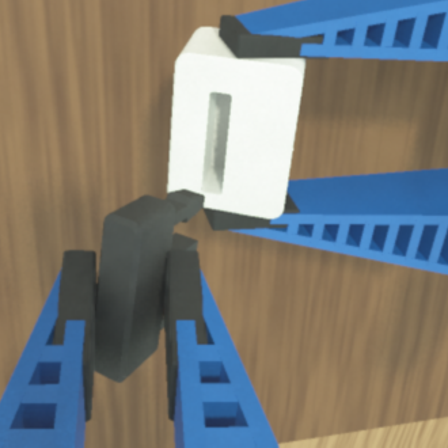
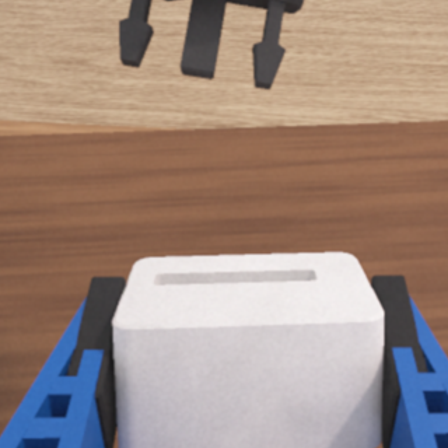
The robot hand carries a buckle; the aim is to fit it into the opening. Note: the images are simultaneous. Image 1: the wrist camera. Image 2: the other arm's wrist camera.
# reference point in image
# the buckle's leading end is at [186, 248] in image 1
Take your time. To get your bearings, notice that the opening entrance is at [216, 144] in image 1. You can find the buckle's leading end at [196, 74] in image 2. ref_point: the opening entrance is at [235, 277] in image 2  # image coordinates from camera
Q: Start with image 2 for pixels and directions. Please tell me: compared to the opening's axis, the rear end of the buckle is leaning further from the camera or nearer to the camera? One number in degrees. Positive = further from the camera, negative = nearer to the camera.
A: 17
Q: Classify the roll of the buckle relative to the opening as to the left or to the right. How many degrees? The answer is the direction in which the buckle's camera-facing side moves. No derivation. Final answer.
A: 0°
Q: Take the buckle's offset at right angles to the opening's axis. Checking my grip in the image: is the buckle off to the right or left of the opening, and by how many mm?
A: Left, 7.1 mm
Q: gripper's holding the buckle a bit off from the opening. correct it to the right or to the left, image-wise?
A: to the right
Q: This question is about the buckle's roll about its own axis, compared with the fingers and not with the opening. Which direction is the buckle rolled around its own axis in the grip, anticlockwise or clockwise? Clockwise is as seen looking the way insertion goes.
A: Clockwise
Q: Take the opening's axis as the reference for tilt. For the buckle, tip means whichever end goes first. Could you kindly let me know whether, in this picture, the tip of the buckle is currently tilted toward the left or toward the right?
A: The tip is tilted toward the left.
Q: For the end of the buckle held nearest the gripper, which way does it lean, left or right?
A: right
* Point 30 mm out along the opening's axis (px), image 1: [196, 197]
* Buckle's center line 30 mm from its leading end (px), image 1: [117, 298]
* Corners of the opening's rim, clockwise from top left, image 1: [209, 90], [232, 94], [222, 195], [200, 191]
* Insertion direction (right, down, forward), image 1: [0.24, -0.41, 0.88]
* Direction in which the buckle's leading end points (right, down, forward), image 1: [0.51, -0.18, 0.84]
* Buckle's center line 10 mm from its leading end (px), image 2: [205, 26]
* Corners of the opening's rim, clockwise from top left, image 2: [156, 273], [314, 269], [318, 280], [152, 285]
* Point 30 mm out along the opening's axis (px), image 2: [233, 134]
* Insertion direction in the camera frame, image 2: [0.01, 0.99, 0.15]
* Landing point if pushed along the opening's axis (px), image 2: [201, 278]
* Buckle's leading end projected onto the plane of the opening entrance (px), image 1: [215, 166]
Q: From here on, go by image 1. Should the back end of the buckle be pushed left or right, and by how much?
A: Right, 19°
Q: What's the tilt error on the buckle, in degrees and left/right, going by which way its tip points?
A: 19° right
